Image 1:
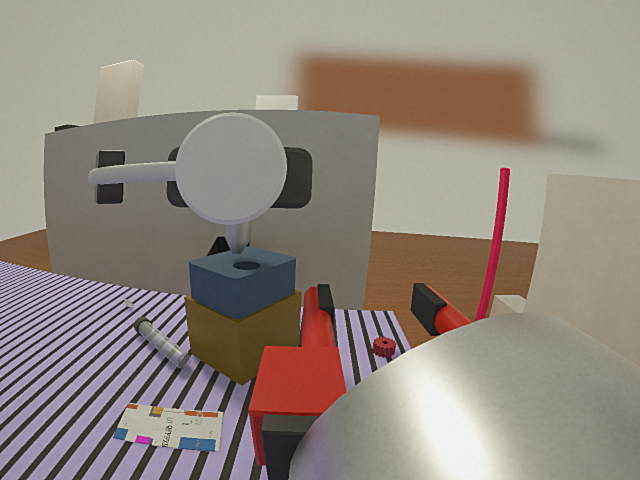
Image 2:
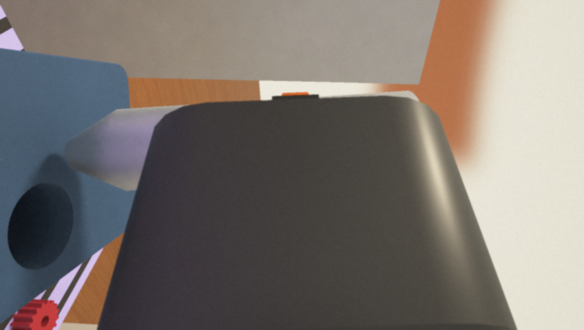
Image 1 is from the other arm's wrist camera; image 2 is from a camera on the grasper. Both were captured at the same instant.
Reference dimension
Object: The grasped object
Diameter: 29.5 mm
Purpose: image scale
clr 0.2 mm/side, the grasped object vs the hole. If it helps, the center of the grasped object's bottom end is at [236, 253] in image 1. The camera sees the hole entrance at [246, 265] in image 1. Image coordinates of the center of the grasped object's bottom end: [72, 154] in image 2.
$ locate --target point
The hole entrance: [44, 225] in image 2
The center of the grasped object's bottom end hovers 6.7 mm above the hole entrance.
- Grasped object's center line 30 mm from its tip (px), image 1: [238, 226]
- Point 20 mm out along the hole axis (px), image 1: [246, 247]
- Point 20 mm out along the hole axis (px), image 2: [100, 227]
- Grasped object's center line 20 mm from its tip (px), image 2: [131, 149]
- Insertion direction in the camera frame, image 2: [-1.00, -0.04, 0.05]
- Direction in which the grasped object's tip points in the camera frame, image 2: [-0.99, 0.09, -0.13]
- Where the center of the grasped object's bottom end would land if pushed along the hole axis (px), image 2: [53, 153]
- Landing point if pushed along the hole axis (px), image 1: [236, 259]

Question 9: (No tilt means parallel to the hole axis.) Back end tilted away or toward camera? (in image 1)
away

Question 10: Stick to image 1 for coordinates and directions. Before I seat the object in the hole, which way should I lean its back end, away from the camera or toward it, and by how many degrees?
Toward the camera, by 11 degrees.

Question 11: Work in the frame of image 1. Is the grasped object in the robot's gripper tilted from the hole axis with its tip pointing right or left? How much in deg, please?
Left, 5 degrees

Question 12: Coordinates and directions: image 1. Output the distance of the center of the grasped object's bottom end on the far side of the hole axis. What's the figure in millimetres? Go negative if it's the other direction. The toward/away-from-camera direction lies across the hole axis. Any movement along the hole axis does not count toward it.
+22.8

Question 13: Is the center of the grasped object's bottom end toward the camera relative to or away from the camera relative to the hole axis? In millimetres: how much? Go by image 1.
Away, 22.8 mm

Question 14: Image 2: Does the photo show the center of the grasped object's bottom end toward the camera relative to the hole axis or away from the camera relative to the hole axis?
Away

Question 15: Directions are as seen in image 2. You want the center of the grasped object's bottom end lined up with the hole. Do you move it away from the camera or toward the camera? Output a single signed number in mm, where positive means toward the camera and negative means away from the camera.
+0.9
